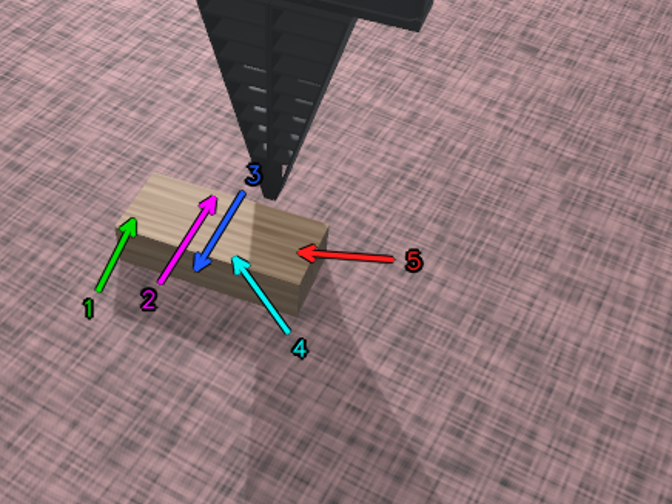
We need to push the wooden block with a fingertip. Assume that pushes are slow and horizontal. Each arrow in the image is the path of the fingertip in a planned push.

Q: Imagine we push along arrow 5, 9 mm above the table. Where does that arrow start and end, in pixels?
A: From [391, 259] to [300, 252]

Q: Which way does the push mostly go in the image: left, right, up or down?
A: left

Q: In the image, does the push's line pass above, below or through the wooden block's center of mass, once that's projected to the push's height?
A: Through it

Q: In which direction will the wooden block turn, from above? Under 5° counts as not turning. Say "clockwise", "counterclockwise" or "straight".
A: straight
